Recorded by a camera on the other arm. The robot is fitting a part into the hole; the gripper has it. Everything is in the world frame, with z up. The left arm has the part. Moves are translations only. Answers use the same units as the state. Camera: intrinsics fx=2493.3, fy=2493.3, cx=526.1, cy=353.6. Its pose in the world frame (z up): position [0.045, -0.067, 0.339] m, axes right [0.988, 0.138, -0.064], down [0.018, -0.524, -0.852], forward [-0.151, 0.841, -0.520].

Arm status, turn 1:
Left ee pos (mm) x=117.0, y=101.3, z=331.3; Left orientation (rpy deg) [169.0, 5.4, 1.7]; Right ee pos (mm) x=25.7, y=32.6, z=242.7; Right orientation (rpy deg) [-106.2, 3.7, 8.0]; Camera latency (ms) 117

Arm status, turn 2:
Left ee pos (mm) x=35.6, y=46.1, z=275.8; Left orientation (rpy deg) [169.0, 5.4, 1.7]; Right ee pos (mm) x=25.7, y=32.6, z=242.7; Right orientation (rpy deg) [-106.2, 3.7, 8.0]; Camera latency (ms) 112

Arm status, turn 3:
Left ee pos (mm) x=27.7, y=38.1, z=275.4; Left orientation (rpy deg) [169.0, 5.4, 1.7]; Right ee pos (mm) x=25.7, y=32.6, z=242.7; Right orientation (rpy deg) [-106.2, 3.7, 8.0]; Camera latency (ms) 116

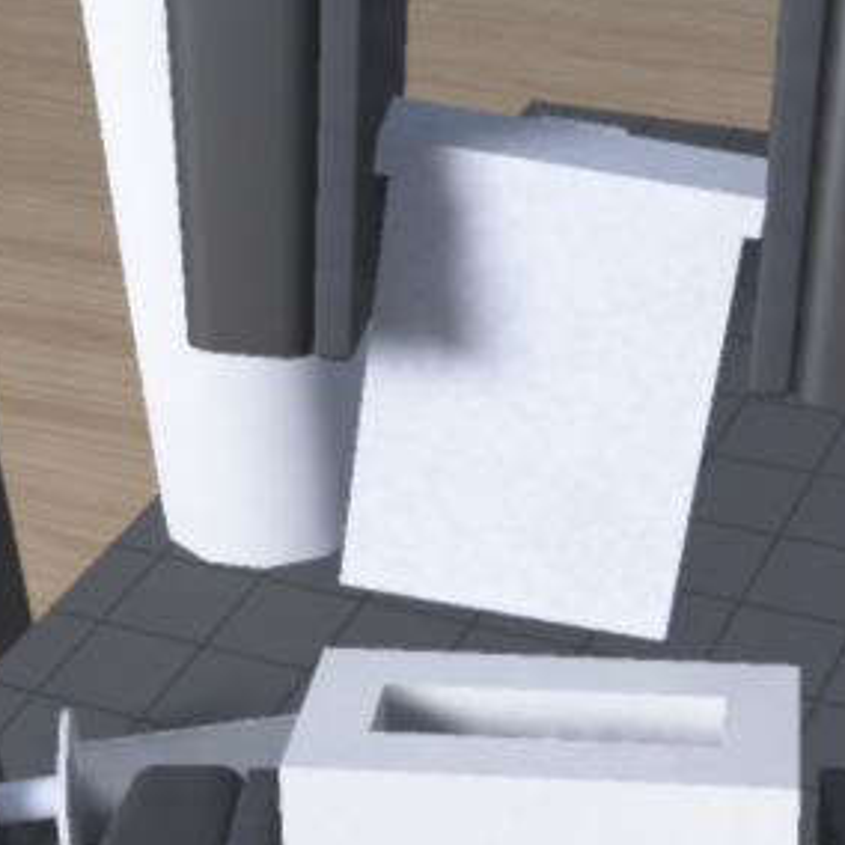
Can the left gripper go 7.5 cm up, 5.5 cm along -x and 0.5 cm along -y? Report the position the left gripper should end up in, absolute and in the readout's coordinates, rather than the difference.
x=-27.3, y=33.1, z=350.4

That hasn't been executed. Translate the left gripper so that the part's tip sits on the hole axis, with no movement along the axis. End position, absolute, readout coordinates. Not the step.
x=31.0, y=30.6, z=276.8
